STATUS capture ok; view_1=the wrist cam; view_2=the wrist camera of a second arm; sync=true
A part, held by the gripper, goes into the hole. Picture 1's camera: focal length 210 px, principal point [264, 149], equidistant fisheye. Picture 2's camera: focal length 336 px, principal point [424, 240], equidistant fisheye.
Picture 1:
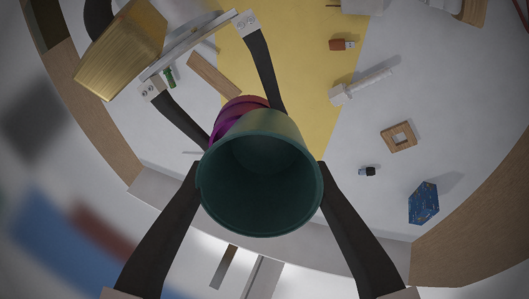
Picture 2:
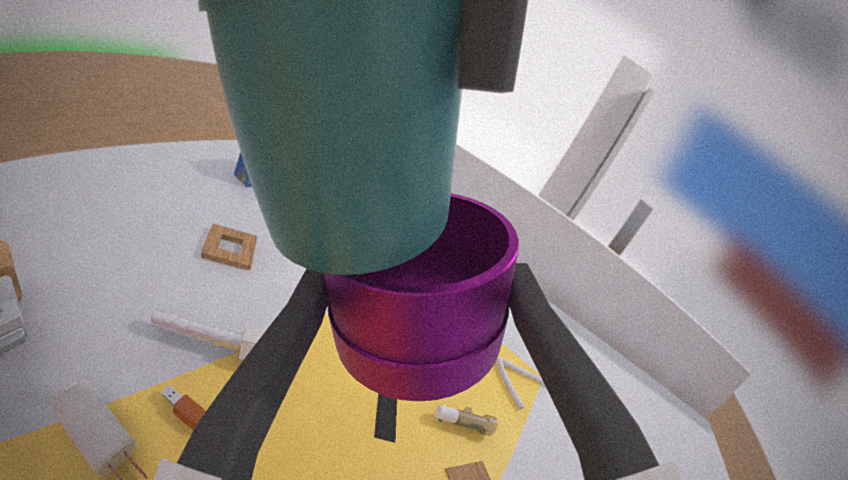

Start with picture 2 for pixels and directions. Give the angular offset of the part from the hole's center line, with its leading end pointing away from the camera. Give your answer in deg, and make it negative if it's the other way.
+9

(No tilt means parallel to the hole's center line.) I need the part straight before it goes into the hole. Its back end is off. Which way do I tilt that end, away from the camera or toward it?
Away from the camera.

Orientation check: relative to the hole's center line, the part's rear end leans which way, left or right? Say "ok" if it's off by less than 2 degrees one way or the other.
ok

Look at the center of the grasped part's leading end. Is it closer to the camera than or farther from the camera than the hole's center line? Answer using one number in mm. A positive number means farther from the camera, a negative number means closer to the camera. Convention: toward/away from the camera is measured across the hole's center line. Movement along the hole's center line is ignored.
-1
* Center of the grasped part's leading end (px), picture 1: [265, 143]
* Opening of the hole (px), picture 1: [246, 150]
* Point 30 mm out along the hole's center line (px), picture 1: [244, 173]
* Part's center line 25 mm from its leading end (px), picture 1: [263, 157]
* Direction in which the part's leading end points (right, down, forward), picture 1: [0.06, -0.39, 0.92]
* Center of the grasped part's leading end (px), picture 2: [357, 208]
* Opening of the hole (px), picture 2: [419, 228]
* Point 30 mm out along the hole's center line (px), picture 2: [419, 135]
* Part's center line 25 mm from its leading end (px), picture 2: [348, 131]
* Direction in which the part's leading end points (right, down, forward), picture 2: [-0.02, 0.76, 0.65]
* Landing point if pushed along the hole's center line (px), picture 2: [359, 233]
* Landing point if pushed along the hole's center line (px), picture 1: [265, 138]
